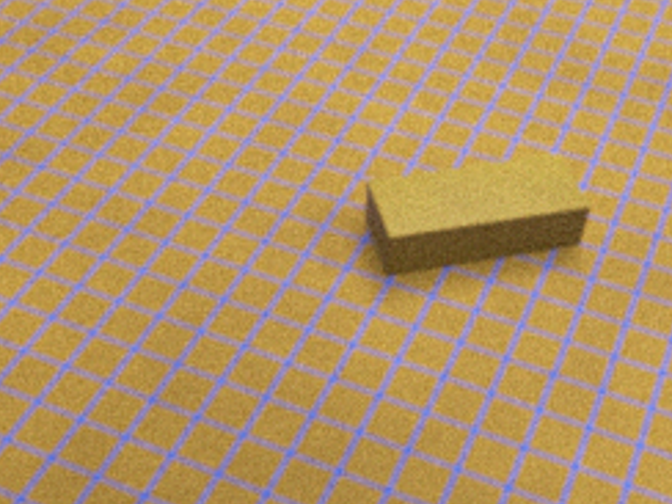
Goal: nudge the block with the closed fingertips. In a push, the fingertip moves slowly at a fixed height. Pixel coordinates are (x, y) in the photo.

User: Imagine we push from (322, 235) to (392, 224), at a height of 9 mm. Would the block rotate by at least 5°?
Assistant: No
